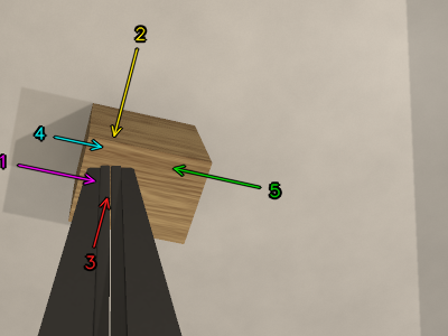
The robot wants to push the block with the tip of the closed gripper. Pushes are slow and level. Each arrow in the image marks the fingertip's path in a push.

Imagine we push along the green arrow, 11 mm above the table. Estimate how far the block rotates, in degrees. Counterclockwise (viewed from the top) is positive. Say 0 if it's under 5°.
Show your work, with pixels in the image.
The push goes from (259, 187) to (174, 168).
In the image, it goes mostly left.
The center of mass is at (136, 170). Projected to the push's height, it's at (134, 159).
The push's line passes through the center of mass.
Pushing left, through the center of mass, slides it with almost no turn.
Answer: 0
